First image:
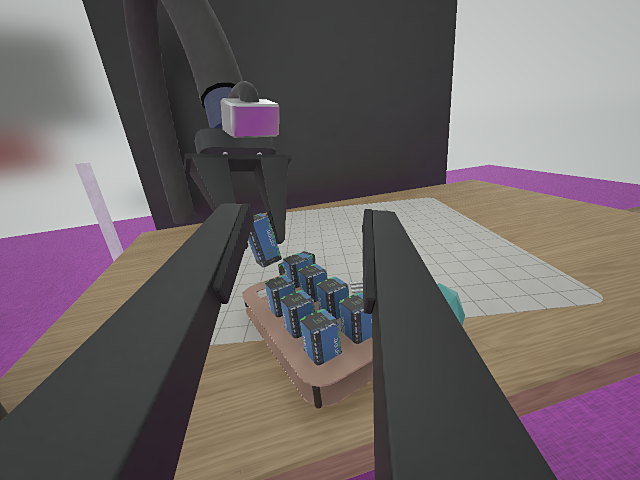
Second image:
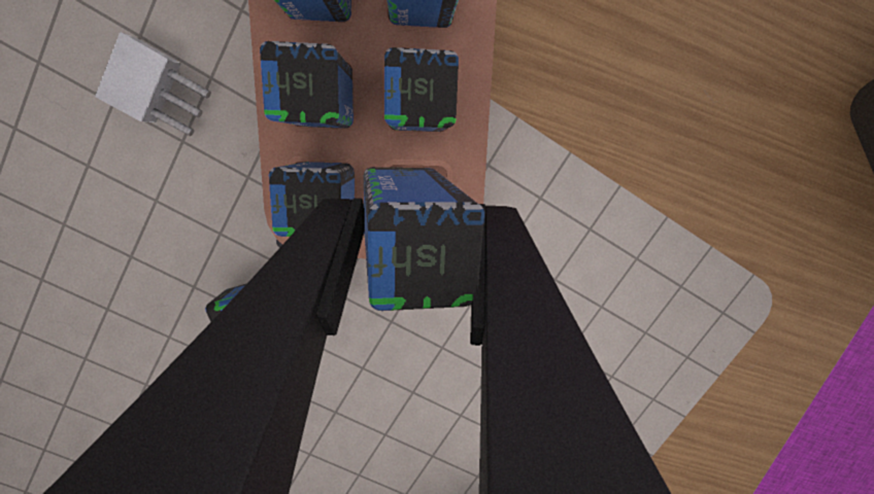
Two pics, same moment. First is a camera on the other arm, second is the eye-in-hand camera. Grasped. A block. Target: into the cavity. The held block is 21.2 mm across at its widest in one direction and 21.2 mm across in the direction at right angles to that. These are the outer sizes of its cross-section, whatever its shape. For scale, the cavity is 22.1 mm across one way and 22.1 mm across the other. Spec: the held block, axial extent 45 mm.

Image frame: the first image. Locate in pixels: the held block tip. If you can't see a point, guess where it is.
x=269, y=260
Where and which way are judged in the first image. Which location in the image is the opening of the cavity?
x=269, y=291
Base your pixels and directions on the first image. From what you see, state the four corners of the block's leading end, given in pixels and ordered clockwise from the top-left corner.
x=256, y=262, x=274, y=254, x=282, y=259, x=263, y=268
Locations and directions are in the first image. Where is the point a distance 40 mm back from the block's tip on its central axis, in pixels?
x=256, y=223
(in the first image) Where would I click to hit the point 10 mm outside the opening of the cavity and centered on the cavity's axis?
x=267, y=283
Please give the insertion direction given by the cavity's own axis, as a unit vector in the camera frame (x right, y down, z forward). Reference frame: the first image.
[0.10, 0.92, 0.37]
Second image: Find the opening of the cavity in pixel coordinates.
x=417, y=195
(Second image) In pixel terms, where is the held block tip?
x=400, y=204
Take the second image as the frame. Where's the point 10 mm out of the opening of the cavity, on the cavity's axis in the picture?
x=417, y=199
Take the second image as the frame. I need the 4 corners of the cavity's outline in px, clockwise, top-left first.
x=387, y=164, x=447, y=166, x=445, y=225, x=387, y=223
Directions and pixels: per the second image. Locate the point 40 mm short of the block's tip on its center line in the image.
x=422, y=250
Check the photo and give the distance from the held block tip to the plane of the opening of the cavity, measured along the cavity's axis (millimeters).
34.1 mm
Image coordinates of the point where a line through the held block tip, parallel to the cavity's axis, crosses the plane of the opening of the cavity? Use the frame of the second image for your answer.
x=403, y=190
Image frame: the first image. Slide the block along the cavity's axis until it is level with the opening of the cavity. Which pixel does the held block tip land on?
x=274, y=290
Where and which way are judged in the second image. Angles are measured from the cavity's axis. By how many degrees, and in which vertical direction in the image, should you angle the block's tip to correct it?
5° down
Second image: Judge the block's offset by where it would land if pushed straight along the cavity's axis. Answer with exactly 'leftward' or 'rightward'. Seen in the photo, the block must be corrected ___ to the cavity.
rightward
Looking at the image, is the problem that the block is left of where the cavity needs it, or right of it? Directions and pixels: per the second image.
It's left of it.
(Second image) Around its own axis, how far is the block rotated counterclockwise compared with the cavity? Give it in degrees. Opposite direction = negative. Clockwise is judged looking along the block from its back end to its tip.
0
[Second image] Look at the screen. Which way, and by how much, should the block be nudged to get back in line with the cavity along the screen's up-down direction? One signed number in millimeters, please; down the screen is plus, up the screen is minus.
+1.9 mm
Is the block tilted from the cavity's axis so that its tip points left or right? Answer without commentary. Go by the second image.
left
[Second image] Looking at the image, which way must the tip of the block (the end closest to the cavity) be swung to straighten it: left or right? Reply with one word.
right
